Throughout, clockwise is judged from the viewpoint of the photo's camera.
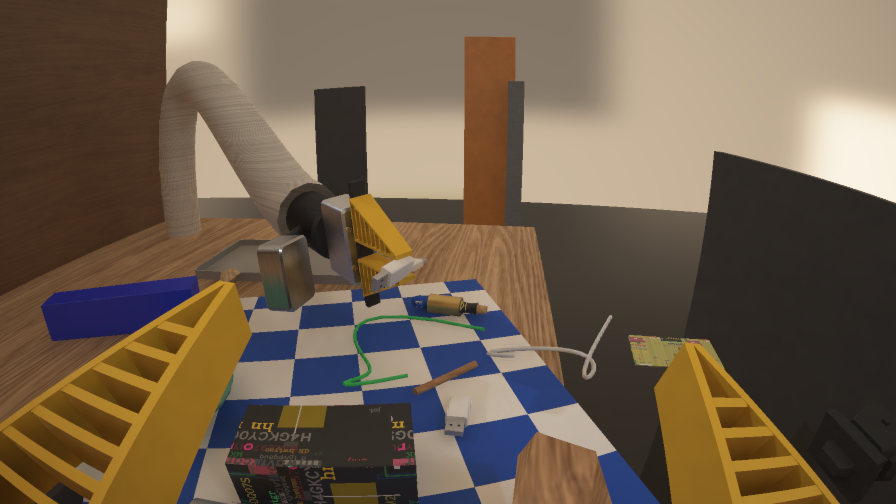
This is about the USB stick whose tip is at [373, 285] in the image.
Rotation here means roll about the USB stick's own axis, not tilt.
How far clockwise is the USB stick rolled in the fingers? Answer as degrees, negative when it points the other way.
21
